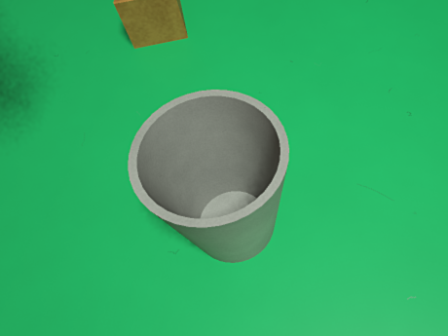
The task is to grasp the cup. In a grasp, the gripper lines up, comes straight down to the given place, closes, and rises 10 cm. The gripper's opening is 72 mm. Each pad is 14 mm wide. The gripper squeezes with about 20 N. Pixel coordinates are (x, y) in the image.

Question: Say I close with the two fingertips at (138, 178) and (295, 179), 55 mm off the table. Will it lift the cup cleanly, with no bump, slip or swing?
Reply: Yes
